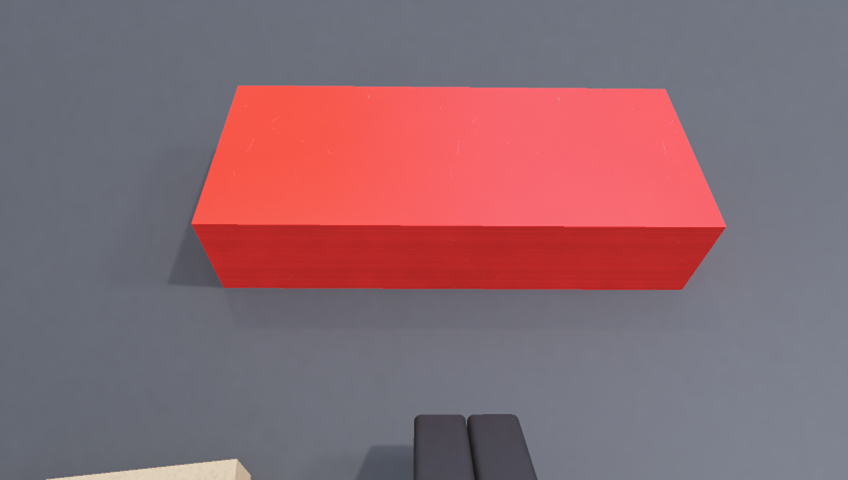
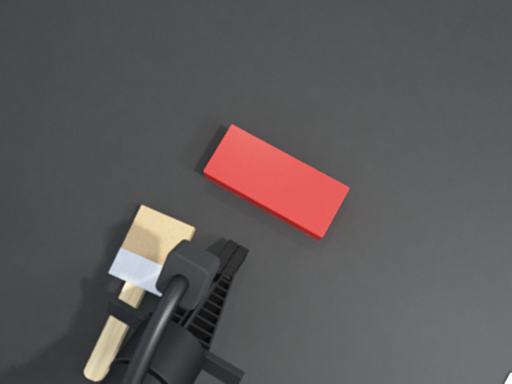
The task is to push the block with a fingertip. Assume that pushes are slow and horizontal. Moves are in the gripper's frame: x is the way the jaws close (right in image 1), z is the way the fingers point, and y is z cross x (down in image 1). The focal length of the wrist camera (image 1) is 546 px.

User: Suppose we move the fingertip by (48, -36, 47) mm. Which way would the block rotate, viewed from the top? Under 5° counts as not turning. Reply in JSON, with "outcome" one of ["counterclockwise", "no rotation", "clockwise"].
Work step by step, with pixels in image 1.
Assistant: The push goes from (465, 445) to (631, 223).
In image 1, it goes mostly up.
The center of mass is at (453, 184).
The push's line passes right of the center of mass.
Pushing up, right of the center of mass, turns it counterclockwise.
Answer: {"outcome": "counterclockwise"}
